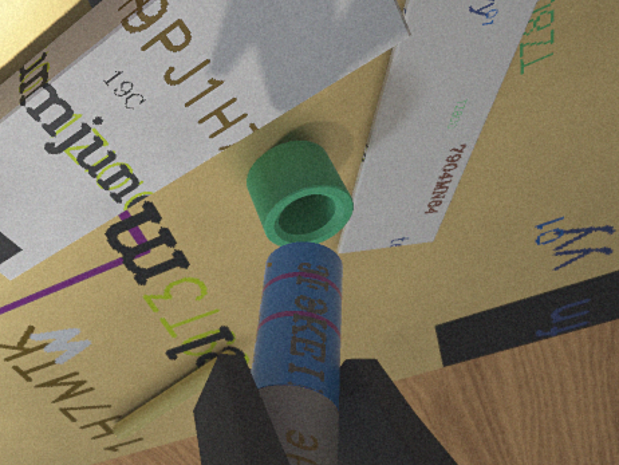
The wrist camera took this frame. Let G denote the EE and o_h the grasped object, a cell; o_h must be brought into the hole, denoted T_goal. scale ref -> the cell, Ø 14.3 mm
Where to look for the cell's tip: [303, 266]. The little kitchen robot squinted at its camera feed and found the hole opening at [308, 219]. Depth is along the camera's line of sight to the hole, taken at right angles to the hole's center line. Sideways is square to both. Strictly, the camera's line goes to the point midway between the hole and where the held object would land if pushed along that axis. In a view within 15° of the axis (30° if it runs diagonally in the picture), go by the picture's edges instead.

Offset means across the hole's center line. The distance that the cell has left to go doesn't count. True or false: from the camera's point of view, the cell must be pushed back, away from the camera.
True

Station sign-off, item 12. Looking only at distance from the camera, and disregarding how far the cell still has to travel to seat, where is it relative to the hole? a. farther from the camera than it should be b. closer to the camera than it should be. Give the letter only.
b

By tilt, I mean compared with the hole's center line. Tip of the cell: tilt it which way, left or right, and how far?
17° to the left

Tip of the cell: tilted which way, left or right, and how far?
17° to the right

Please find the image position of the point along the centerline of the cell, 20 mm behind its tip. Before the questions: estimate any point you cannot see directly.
[297, 341]

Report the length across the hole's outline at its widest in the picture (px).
60

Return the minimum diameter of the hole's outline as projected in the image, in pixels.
36

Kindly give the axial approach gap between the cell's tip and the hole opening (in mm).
40.7

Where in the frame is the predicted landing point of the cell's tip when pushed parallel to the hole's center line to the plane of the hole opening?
[252, 148]

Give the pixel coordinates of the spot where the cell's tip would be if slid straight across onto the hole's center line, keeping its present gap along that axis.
[364, 336]

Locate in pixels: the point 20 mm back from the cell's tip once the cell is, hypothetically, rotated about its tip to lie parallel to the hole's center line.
[337, 345]

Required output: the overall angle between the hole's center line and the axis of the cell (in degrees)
20
